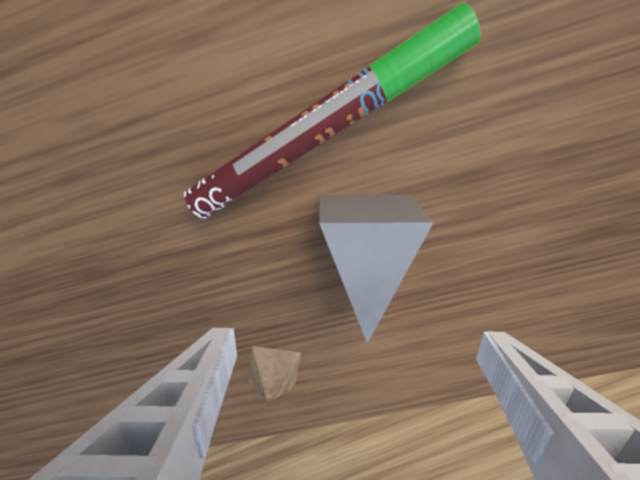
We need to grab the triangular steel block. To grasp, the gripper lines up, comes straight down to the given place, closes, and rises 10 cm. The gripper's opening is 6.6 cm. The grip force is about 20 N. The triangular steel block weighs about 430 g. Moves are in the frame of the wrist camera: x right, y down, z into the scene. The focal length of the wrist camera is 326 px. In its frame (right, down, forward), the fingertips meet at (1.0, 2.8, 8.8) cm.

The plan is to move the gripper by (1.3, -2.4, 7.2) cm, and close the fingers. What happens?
It's held firmly, and lifts cleanly.

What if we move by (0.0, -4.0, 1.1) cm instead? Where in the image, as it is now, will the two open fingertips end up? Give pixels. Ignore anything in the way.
(245, 200) and (461, 203)

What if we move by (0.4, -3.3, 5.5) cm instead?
(276, 226) and (427, 228)

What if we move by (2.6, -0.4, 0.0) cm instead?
(332, 325) and (576, 329)

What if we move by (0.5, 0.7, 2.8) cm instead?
(268, 337) and (454, 340)

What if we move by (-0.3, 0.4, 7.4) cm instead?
(269, 304) and (401, 305)

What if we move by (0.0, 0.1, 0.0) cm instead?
(235, 345) and (479, 348)

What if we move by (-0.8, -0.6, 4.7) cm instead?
(246, 292) and (405, 294)
